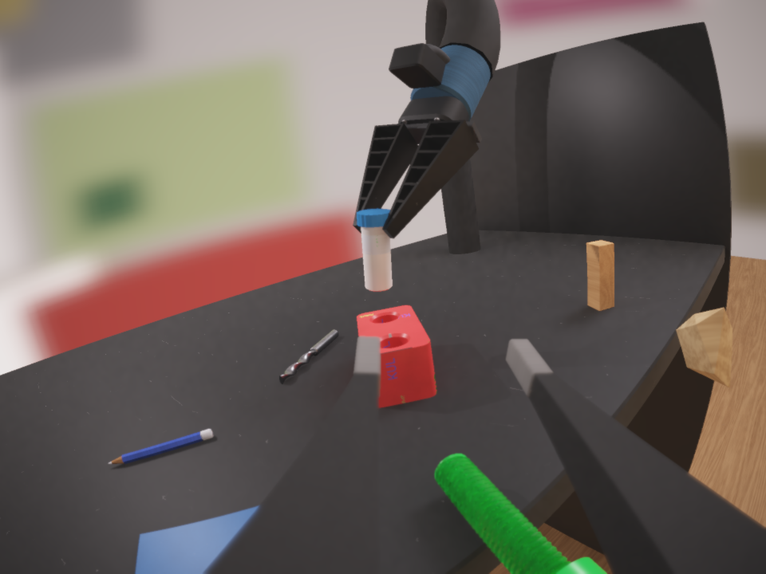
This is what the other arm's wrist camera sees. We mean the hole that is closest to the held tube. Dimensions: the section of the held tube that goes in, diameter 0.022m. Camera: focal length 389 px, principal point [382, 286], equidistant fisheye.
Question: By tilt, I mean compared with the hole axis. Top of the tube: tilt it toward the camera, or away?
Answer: Away
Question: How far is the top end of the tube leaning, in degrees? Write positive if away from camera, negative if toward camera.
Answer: -6°
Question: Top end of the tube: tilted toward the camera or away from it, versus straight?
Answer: Toward
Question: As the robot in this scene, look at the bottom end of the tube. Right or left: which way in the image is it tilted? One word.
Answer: left
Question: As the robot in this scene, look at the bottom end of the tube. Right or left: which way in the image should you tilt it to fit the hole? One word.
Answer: right
